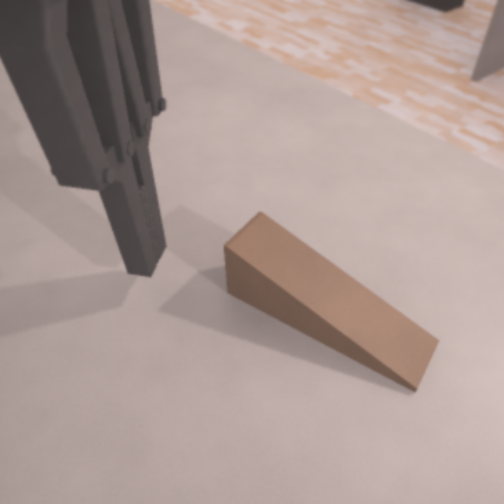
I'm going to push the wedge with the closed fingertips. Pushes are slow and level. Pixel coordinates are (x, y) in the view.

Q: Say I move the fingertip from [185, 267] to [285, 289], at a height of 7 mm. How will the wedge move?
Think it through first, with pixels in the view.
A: In the view, it goes mostly right.
The center of mass is at [305, 290].
The push's line passes through the center of mass.
Pushing right, through the center of mass, slides it with almost no turn.
Answer: It slides along with almost no turn.
